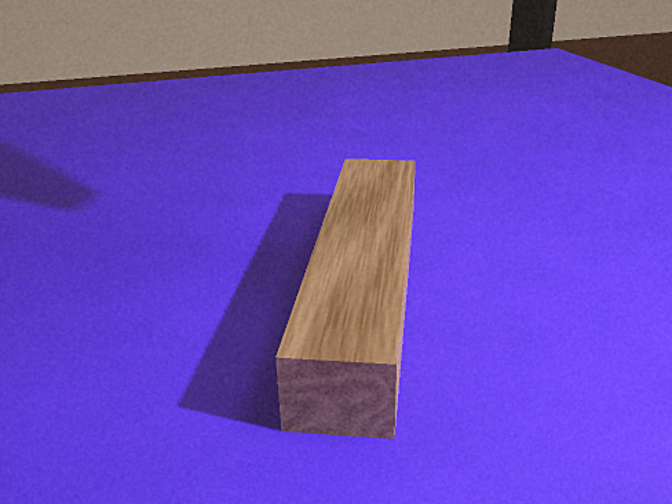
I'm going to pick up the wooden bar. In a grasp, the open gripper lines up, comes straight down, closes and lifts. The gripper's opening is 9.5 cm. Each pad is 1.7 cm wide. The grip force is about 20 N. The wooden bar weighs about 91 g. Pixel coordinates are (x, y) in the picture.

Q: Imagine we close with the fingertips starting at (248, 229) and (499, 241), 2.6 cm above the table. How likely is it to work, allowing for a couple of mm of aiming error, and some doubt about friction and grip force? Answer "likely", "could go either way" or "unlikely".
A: could go either way
